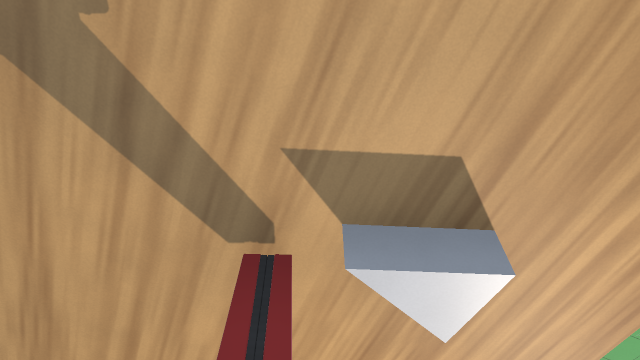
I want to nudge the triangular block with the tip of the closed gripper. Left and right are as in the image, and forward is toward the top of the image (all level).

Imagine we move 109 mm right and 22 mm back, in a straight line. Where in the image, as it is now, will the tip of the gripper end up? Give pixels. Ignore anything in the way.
[559, 303]

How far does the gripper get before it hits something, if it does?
About 33 mm
